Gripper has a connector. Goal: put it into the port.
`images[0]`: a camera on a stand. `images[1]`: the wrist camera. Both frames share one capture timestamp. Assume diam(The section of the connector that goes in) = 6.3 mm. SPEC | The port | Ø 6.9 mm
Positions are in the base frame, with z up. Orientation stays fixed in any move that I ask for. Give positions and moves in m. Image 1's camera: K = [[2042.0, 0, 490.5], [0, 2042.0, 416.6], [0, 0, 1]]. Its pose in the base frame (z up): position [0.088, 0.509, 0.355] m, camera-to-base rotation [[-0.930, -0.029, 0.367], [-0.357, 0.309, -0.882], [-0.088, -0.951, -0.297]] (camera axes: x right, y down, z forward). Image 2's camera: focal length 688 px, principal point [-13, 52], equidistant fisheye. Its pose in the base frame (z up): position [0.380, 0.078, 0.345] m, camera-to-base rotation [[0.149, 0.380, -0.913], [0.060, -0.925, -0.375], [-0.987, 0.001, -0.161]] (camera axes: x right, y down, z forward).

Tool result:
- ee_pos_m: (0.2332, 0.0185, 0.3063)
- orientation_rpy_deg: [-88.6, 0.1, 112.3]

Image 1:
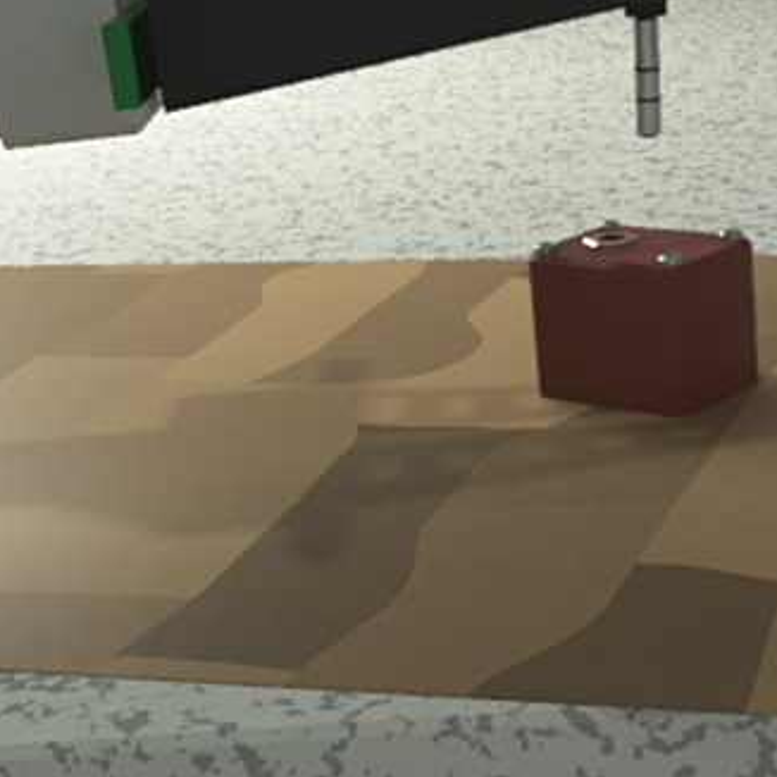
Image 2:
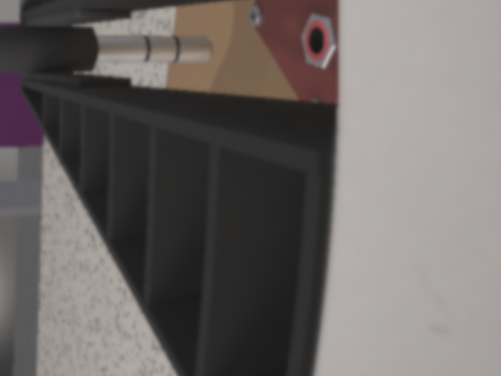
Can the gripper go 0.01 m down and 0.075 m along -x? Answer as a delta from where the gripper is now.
(-0.0750, 0.0000, -0.0100)
